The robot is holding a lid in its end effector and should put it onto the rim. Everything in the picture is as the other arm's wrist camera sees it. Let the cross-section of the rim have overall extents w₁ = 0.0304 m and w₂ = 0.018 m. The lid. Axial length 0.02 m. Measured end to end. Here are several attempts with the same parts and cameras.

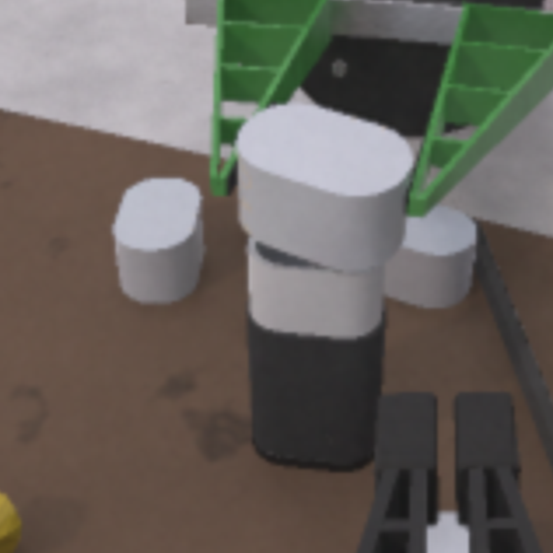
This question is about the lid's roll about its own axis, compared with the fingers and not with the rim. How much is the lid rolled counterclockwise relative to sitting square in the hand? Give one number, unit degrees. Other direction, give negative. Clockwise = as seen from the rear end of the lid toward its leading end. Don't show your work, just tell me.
-14
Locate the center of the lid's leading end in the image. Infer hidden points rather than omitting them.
(322, 222)
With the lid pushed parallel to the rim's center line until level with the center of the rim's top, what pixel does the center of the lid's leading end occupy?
(321, 250)

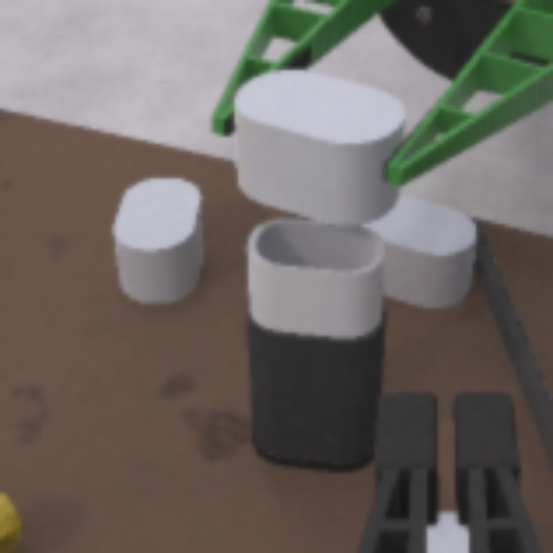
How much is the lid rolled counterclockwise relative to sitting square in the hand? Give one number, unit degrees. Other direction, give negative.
0
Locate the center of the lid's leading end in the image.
(318, 185)
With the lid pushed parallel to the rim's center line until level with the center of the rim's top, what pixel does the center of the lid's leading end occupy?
(317, 227)

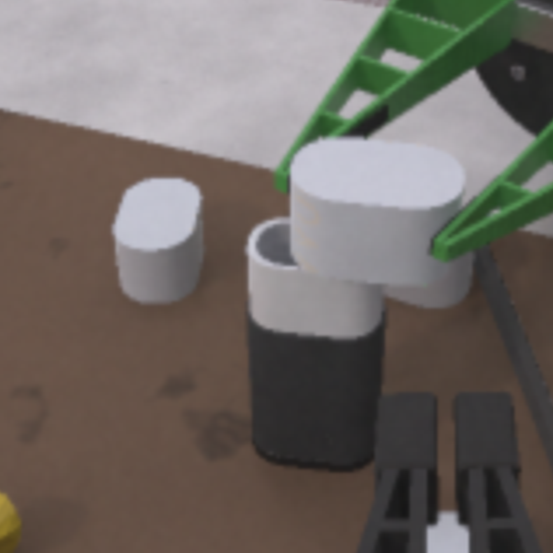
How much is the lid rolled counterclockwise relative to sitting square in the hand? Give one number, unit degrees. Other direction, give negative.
28
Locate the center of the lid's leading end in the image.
(373, 248)
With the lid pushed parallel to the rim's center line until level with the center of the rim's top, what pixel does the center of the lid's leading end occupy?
(372, 250)

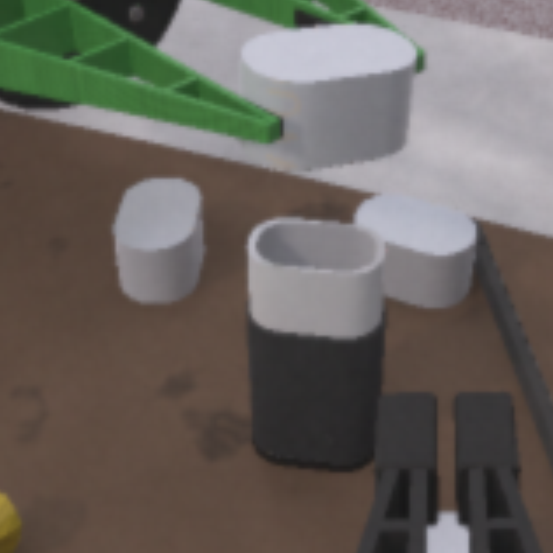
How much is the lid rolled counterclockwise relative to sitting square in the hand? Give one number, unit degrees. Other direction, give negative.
-20
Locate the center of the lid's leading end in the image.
(324, 137)
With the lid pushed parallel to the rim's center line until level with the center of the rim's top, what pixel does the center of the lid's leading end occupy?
(323, 224)

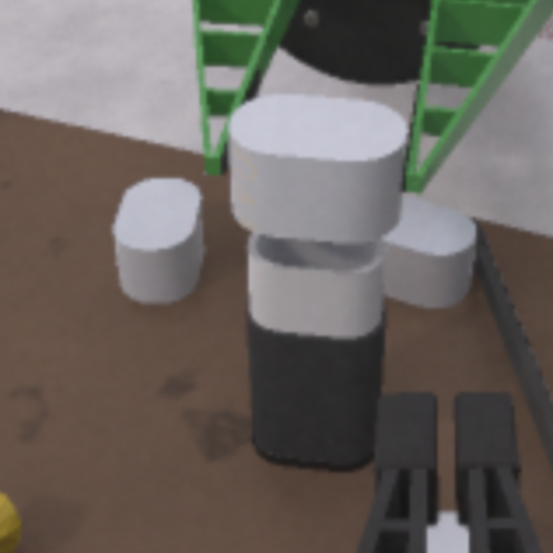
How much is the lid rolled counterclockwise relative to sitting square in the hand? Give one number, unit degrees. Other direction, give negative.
0
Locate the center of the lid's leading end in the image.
(316, 207)
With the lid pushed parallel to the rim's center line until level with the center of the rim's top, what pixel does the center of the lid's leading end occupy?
(316, 245)

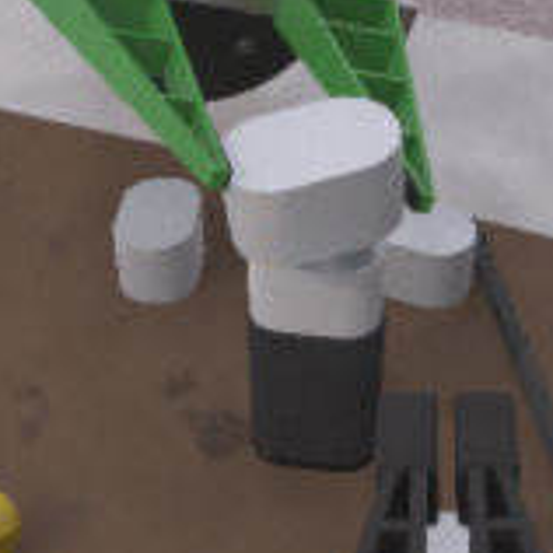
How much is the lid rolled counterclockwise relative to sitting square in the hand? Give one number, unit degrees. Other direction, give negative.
2
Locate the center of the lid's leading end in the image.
(318, 219)
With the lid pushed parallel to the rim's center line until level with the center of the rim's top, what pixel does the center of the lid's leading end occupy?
(317, 267)

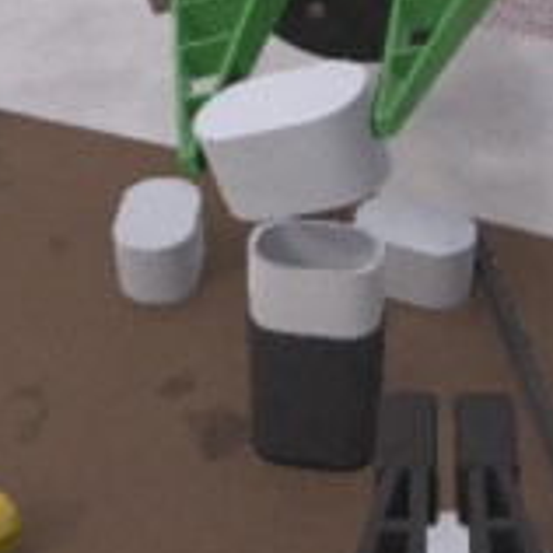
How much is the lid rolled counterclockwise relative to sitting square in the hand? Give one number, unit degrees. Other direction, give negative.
0
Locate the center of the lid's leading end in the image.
(310, 181)
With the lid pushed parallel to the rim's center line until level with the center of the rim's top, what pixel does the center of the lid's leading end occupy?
(310, 250)

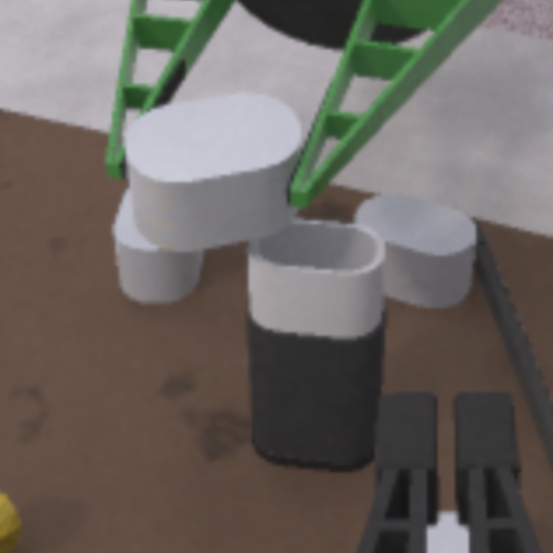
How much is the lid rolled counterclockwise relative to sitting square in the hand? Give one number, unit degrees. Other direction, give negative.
31
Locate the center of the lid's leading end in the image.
(216, 206)
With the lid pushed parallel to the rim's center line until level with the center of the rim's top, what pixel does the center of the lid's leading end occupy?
(218, 238)
